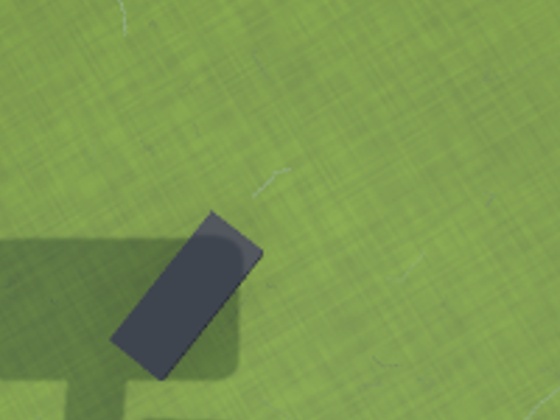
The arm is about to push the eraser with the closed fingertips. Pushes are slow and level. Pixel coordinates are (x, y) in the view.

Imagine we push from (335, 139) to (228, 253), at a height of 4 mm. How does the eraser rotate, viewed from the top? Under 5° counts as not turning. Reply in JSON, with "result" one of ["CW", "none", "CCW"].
{"result": "none"}
